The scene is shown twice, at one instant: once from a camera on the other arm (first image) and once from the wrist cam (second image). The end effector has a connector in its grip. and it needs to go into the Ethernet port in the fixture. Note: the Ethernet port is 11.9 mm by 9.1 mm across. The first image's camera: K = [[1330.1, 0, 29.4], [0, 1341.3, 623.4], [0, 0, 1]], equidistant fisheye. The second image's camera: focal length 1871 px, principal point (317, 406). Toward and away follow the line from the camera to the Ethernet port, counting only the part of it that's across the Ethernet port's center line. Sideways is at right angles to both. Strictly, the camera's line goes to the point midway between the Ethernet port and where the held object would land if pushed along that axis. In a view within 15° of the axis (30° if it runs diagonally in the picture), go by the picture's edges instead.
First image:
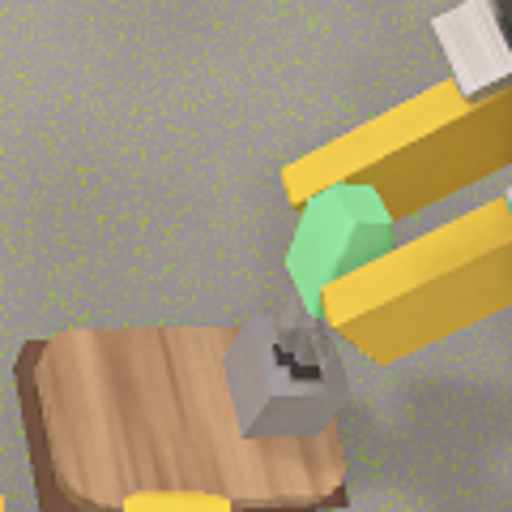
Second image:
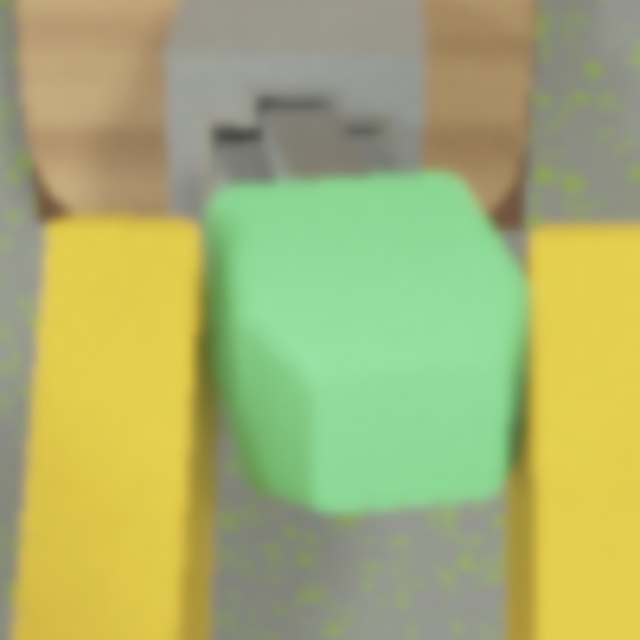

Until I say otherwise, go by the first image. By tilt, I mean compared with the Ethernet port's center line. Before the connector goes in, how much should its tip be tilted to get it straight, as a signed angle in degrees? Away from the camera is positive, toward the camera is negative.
+8°
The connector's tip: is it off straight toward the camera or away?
Toward, by 8°.
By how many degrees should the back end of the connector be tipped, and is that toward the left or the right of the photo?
9°, toward the right.
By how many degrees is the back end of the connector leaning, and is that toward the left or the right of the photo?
9°, toward the left.
